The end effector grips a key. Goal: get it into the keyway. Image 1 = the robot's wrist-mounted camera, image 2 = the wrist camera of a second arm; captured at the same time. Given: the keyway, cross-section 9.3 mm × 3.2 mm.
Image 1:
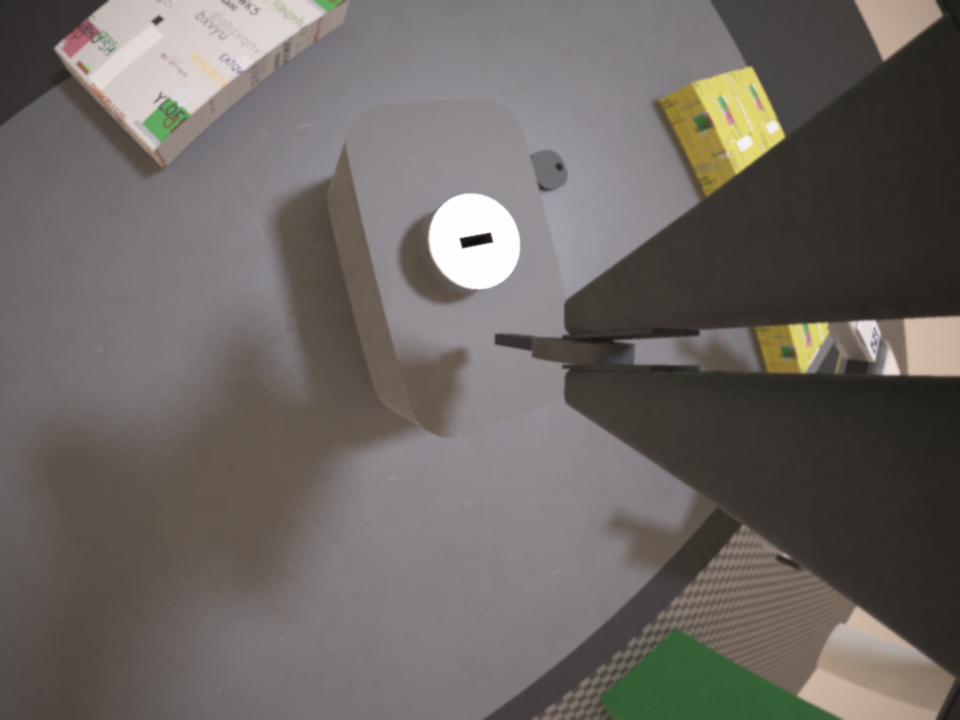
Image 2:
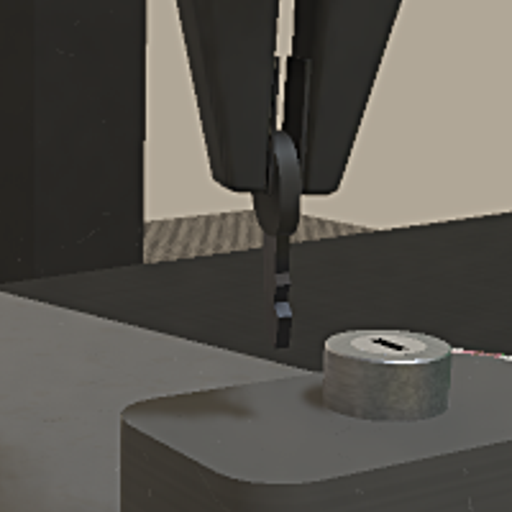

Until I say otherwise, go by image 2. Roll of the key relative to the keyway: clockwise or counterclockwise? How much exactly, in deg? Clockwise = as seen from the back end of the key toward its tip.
16° clockwise
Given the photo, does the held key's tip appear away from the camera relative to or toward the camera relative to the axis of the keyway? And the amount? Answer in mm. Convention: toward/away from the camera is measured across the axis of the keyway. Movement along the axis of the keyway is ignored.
14.7 mm toward
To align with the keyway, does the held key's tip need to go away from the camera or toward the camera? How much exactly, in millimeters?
14.7 mm away
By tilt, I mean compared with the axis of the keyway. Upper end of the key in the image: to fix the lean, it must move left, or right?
right
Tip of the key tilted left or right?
Right
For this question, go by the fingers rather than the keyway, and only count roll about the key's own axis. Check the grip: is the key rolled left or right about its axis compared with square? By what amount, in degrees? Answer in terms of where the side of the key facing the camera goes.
0°
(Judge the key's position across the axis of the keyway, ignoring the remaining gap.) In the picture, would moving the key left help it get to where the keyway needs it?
No
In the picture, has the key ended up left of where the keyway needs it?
Yes
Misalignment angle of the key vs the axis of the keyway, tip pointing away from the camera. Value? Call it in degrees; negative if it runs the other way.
3
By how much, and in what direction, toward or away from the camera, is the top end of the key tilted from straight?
3° toward the camera
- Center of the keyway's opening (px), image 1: (476, 240)
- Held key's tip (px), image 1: (504, 338)
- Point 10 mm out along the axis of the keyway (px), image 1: (494, 231)
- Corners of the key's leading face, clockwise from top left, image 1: (500, 333), (509, 333), (509, 343), (499, 343)
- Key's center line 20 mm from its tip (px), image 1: (551, 345)
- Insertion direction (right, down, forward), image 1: [-0.41, -0.04, 0.91]
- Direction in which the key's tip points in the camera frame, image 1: [-0.44, -0.11, 0.89]
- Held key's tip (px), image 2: (279, 346)
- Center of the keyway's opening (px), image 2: (388, 344)
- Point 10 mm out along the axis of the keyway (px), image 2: (391, 294)
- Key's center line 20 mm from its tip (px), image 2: (276, 240)
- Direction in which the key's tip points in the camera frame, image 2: [-0.02, 0.96, 0.29]
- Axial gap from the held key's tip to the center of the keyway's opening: 2.6 mm
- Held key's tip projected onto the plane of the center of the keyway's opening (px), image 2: (279, 359)
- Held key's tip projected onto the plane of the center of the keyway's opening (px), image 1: (499, 338)
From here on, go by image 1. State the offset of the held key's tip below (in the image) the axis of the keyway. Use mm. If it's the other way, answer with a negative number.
25.1
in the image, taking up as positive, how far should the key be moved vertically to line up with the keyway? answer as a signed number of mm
+25.1 mm
